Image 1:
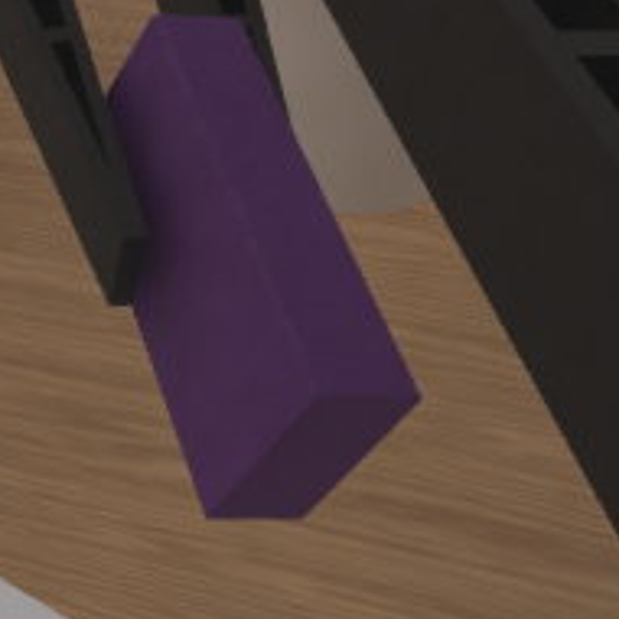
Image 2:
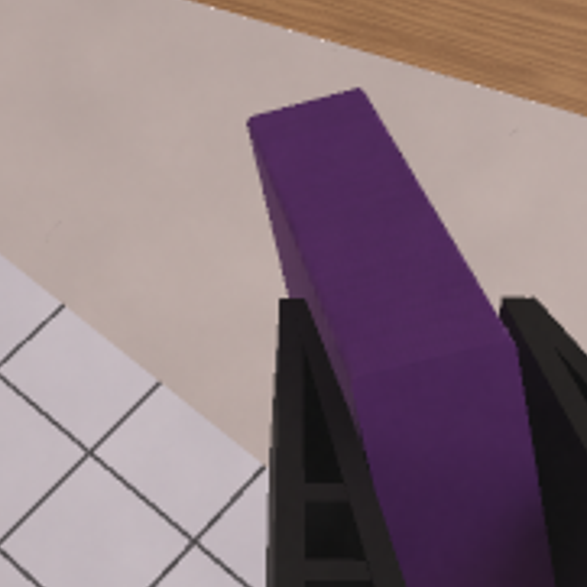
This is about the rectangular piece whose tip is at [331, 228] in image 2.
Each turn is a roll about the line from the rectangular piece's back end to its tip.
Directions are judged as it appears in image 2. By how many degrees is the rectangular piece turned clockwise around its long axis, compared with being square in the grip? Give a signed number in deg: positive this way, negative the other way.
-15
